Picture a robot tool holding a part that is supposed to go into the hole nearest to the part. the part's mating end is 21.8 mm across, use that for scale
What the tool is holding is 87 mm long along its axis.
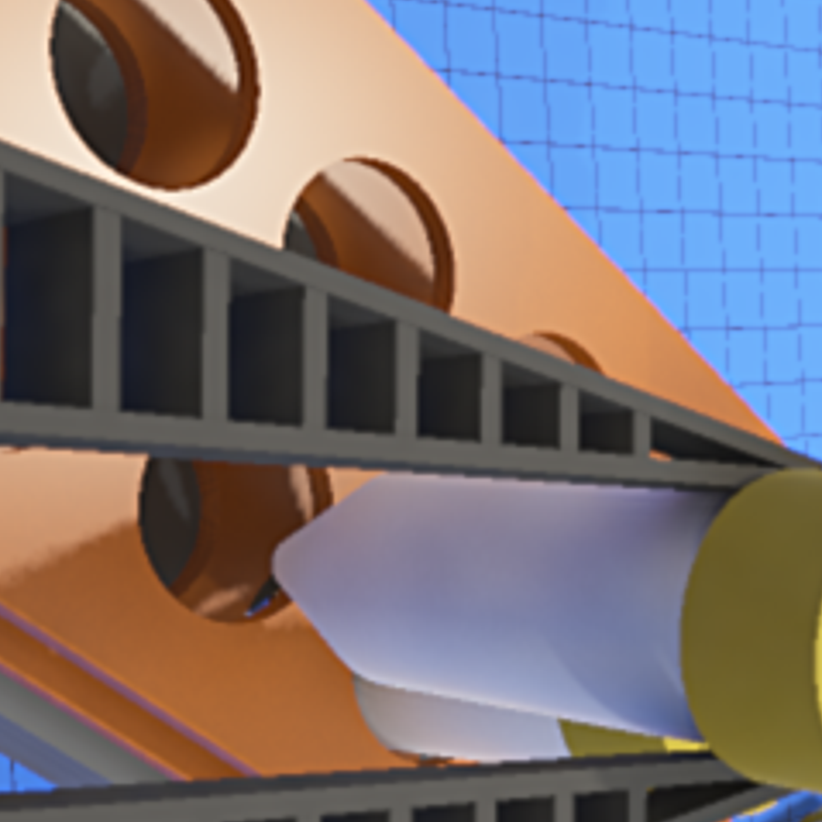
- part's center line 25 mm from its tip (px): (440, 582)
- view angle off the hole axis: 35 deg
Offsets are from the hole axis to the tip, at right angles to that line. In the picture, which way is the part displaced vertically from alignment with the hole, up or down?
Down
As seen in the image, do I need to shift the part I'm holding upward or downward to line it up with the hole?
upward
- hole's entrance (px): (239, 508)
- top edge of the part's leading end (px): (295, 538)
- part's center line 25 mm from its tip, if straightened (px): (448, 570)
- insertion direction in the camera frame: [-0.76, -0.03, 0.64]
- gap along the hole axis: 2.8 mm
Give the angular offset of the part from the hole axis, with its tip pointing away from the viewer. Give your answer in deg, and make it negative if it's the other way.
2
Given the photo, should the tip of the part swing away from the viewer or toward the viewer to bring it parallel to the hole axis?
toward
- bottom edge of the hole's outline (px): (236, 624)
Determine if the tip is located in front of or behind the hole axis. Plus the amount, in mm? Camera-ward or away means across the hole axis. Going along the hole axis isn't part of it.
behind, 5.1 mm
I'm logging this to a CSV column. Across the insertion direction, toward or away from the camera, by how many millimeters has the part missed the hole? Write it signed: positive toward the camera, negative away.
-5.1
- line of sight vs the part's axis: 34 deg
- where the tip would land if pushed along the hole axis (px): (278, 562)
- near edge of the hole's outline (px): (137, 504)
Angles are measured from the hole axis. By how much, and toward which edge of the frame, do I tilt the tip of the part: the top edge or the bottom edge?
3° toward the bottom edge
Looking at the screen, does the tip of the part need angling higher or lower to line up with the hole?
Lower
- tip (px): (294, 563)
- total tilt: 4 deg
